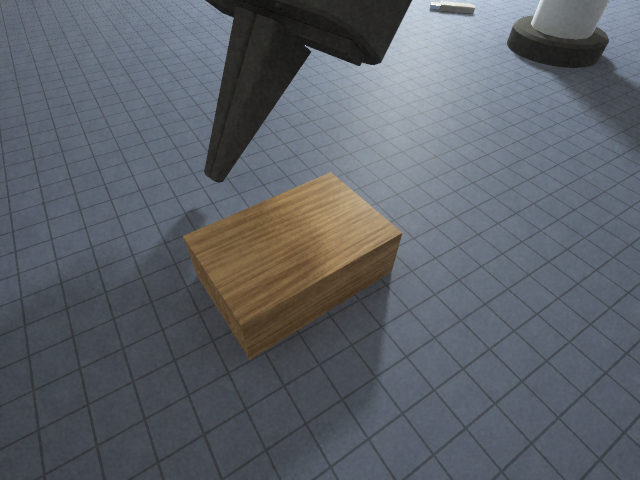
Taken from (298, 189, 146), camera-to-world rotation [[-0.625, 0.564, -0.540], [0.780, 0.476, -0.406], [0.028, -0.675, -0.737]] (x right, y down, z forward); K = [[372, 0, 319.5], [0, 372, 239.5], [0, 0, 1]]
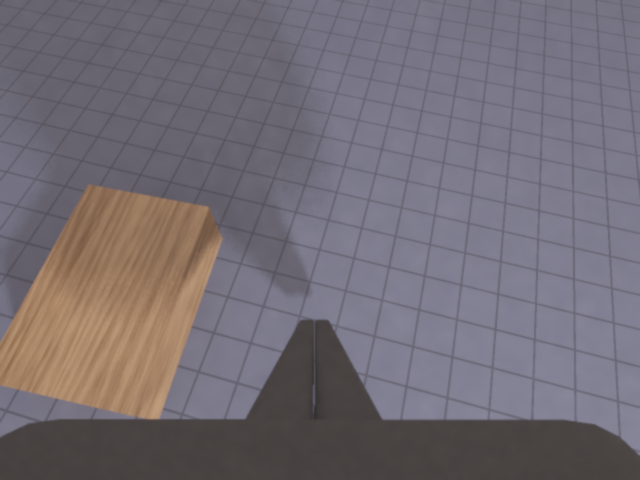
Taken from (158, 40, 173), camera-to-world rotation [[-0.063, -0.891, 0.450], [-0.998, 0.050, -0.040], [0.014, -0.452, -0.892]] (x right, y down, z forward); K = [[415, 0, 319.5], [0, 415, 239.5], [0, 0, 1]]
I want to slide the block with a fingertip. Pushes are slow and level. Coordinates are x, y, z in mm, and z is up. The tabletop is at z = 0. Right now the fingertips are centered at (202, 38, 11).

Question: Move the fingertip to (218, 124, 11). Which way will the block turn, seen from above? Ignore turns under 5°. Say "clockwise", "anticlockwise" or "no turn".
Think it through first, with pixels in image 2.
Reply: The push goes from (314, 325) to (99, 297).
In image 2, it goes mostly left.
The center of mass is at (121, 297). Projected to the push's height, it's at (125, 300).
The push's line passes through the center of mass.
Pushing left, through the center of mass, slides it with almost no turn.
Answer: no turn
